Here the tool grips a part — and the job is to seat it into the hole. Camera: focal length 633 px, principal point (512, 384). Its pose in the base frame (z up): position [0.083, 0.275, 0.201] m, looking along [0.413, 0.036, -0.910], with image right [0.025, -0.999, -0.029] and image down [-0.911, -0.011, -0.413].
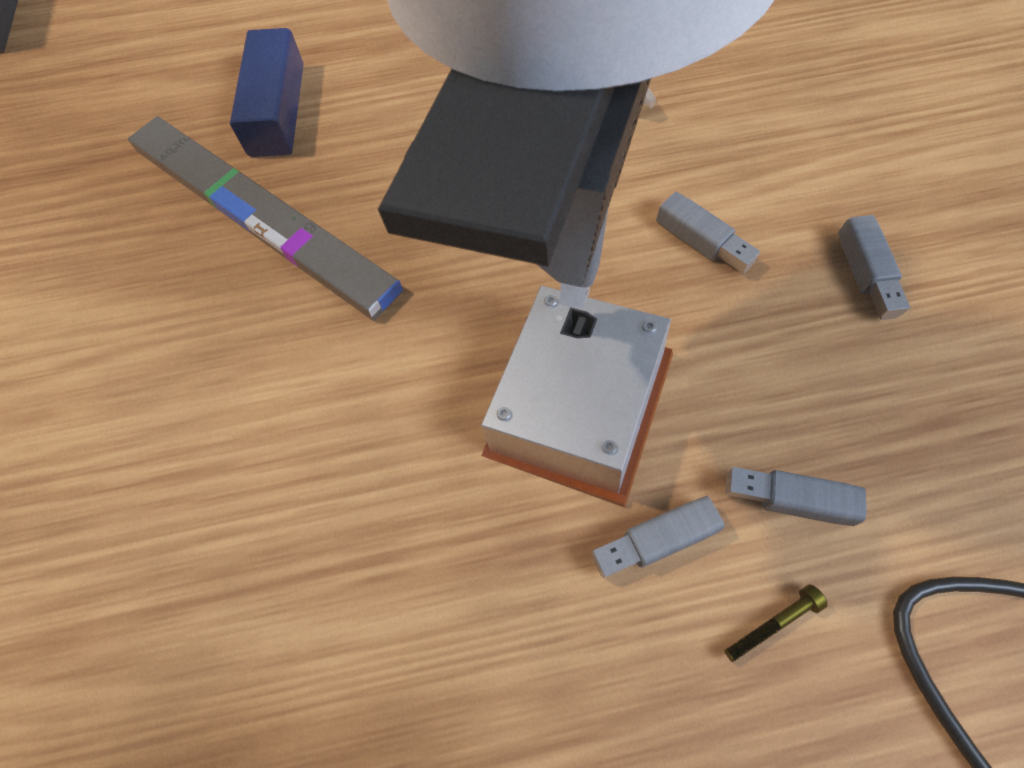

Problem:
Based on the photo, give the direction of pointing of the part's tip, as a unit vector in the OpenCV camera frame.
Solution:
[0.02, 0.51, 0.86]
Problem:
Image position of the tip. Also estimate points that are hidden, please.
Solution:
(574, 297)
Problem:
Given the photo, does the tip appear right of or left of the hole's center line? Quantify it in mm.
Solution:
left, 1.2 mm
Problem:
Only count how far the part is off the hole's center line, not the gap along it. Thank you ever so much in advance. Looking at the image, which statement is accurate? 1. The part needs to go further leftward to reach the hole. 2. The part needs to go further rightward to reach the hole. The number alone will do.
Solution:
2
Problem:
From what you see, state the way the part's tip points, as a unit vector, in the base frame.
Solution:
[-0.11, 0.01, -0.99]
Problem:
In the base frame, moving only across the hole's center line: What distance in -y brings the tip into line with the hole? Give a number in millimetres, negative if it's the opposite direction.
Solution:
1.2
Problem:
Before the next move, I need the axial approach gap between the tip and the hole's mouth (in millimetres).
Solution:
14.6 mm
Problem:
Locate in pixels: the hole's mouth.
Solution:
(579, 324)
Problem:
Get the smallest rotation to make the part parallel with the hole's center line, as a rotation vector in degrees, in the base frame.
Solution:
[-5, -5, 0]
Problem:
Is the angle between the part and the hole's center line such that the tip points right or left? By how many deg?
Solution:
left, 5°
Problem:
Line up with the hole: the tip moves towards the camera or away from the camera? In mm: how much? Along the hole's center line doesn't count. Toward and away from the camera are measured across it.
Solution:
towards, 0.5 mm
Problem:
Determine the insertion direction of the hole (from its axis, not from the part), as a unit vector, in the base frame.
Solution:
[-0.03, -0.08, -1.00]
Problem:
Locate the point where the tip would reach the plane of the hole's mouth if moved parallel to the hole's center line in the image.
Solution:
(575, 323)
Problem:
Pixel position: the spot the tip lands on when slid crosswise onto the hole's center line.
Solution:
(578, 298)
